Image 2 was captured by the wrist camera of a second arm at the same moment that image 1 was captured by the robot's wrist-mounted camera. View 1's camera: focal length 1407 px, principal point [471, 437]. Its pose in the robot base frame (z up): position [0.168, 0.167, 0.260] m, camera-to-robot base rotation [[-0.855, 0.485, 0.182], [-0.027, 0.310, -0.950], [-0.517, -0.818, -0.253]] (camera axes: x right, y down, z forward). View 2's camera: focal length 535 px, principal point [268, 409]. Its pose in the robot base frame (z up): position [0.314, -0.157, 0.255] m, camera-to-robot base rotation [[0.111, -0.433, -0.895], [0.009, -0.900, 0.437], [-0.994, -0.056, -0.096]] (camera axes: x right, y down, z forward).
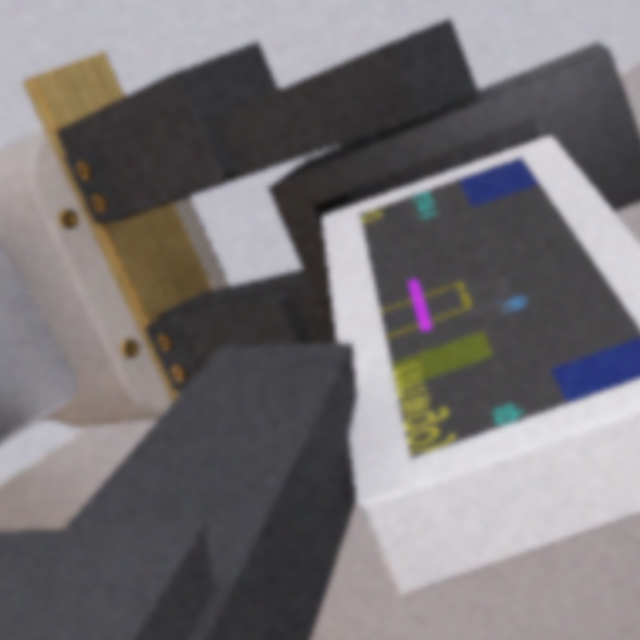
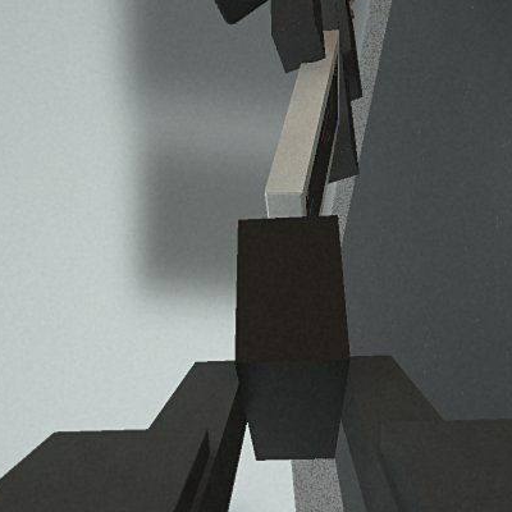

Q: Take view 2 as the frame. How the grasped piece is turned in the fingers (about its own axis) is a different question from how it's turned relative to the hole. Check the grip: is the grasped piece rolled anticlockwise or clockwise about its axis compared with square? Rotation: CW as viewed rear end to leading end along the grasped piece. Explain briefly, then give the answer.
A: Across its leading end, its midline runs from [272, 243] to [303, 245]
Square in the fingers, that would run from [273, 246] to [302, 241]
So it's rolled about 14° anticlockwise
Answer: anticlockwise
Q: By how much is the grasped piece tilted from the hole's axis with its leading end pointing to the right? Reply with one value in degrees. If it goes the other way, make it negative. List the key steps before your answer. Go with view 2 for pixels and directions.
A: Leading end at [287, 244]
50 mm back along its center line: [310, 146]
If it were straight, that would be at [284, 132]
The difference has a component of 25.8 px to the right
At about 2.91 px/mm, that's 25.8 / 2.91 = 8.9 mm
Its rear end leans asin(8.9 / 50) = 10° that way, so its leading end points to the left
Answer: -10
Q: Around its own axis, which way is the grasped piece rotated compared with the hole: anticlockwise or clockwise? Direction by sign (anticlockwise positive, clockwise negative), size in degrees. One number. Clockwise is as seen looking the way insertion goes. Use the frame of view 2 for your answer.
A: -3
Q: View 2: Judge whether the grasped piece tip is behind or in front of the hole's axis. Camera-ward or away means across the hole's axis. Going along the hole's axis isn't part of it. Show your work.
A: Leading end at [287, 244], hole at [289, 283]
Gap along the axis ≈ 16.9 mm
Pushed straight in, it lands at [289, 289]
Its miss has a component of 6.4 px away from the viewer
Scale that way ≈ 2.26 px/mm
Offset = 6.4 / 2.26 = 2.8 mm
Answer: behind
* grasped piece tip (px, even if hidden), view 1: [447, 208]
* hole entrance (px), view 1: [436, 200]
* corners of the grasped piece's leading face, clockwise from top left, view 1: [327, 218], [547, 140], [565, 199], [349, 275]
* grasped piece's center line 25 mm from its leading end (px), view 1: [469, 259]
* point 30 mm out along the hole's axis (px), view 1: [423, 229]
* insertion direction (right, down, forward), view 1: [0.03, -0.30, 0.95]
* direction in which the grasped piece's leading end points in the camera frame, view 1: [-0.13, -0.41, 0.90]
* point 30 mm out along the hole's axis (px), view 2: [286, 205]
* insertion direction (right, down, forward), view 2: [0.01, 0.90, -0.43]
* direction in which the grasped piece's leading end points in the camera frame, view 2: [-0.18, 0.84, -0.51]
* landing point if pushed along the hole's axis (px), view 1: [453, 193]
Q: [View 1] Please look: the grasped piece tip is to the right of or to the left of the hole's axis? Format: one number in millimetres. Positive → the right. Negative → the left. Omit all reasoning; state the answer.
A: 2.6
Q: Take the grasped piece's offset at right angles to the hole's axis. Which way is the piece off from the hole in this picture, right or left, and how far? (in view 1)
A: Right, 2.6 mm
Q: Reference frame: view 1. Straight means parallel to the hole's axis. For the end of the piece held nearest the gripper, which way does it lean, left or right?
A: right
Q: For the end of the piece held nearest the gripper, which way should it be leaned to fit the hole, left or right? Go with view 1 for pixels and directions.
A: left
